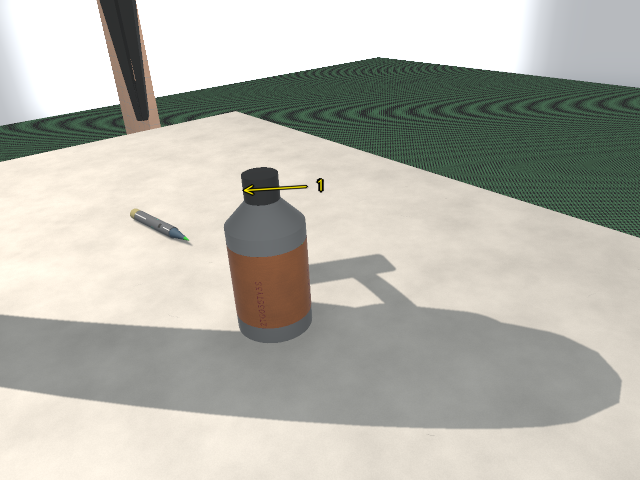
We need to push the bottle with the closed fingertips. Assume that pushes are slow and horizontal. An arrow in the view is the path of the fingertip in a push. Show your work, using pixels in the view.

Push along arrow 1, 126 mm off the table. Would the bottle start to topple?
Center of mass: (269, 265)
Path: (306, 186) to (244, 190)
The push is 126 mm up, and the edge of the base is 32 mm past the center of mass.
Tipping takes table friction over about 0.3, and most tables have more.
Answer: Yes
